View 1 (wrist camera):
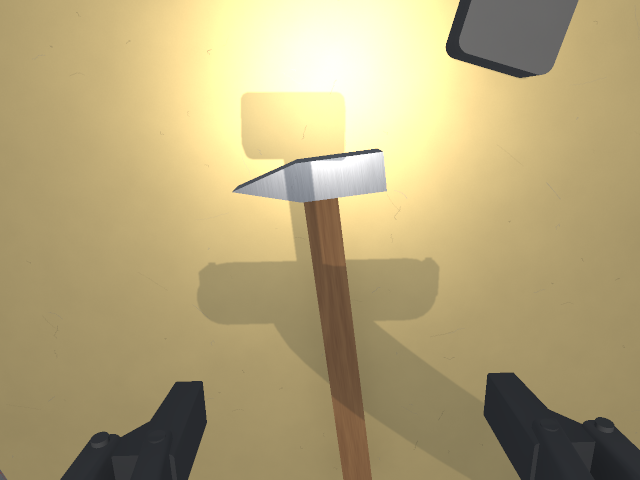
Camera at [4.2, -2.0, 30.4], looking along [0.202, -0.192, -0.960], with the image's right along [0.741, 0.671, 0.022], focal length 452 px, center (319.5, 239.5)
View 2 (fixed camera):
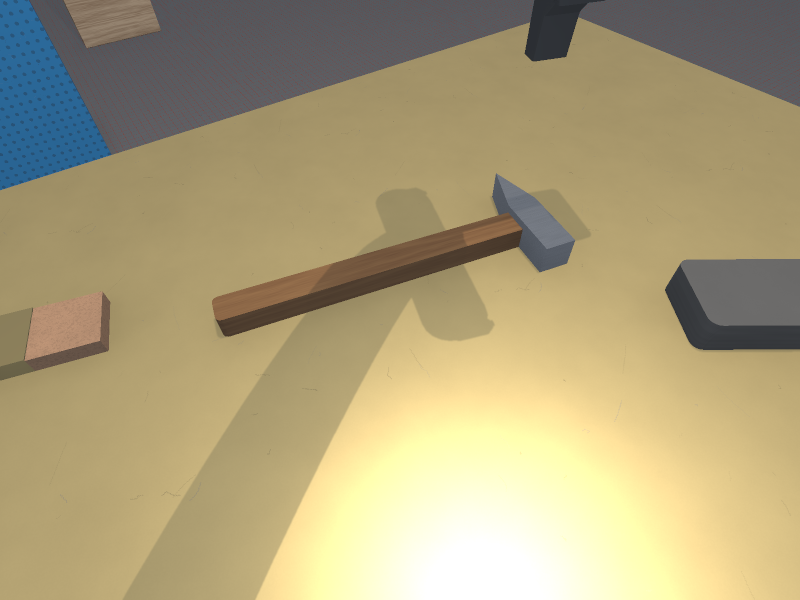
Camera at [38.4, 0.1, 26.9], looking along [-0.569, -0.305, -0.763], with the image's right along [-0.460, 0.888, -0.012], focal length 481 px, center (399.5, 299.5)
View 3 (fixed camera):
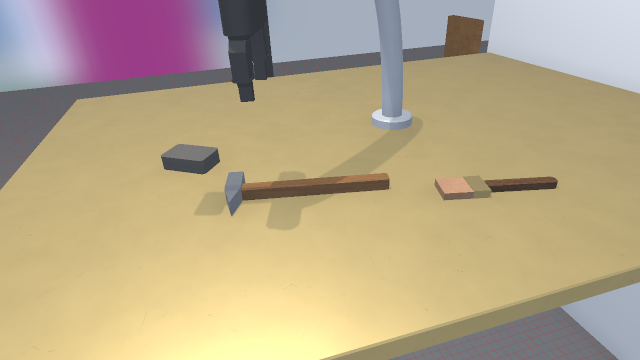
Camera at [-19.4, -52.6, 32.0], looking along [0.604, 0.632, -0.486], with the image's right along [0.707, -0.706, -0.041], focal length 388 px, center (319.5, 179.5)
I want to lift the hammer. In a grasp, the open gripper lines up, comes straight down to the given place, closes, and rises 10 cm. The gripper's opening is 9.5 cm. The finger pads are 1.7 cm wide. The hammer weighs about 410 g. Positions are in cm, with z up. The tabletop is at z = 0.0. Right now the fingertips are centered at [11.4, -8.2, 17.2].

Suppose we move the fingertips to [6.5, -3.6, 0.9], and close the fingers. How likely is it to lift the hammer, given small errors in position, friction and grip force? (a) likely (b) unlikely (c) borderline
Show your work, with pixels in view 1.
Open fingertips: [245, 155] and [392, 152]
Their height above the table: 0.9 cm
Way in: clear.
The fingers overlap it by 1.6 cm from their tips.
They meet a corner or a slope.
That's too steep for friction to hold.
Answer: b

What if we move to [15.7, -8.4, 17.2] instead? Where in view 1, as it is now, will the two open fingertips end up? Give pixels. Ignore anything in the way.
[296, 476] and [559, 468]

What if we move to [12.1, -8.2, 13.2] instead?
[239, 353] and [461, 347]

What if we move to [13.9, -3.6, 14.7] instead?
[345, 321] and [592, 315]

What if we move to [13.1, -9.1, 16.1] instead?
[232, 424] and [486, 417]

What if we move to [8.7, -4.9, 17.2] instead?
[202, 283] and [505, 276]

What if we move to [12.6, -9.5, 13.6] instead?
[227, 386] and [449, 380]

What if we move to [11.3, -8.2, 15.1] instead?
[215, 367] and [462, 360]
